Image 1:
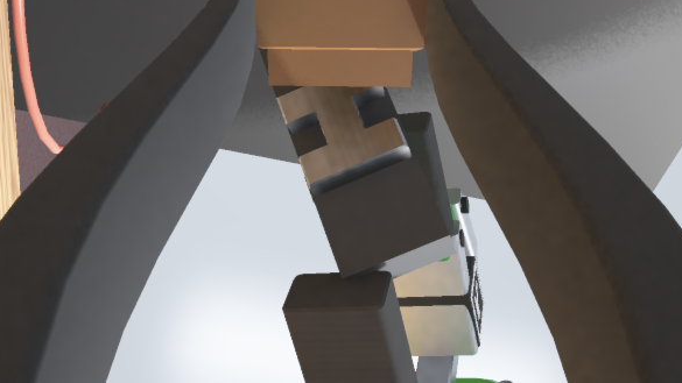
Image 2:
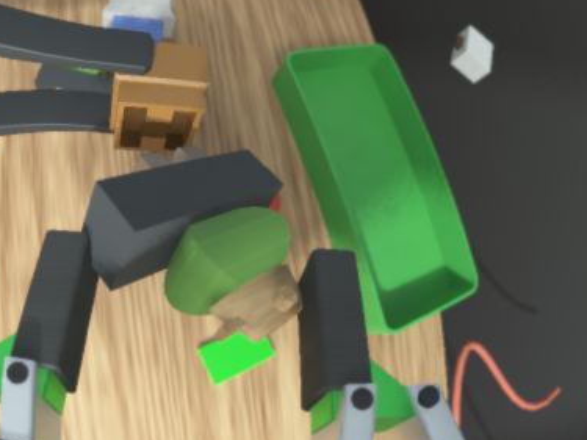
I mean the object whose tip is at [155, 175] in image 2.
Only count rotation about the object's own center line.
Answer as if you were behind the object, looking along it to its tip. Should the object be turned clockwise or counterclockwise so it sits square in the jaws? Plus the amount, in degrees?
counterclockwise, 26°
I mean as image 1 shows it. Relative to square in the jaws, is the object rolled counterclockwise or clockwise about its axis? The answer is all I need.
counterclockwise
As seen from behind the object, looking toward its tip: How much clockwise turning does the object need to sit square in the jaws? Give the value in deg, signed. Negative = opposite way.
-26
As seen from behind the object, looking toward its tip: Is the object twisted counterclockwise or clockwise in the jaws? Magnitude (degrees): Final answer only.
clockwise, 26°
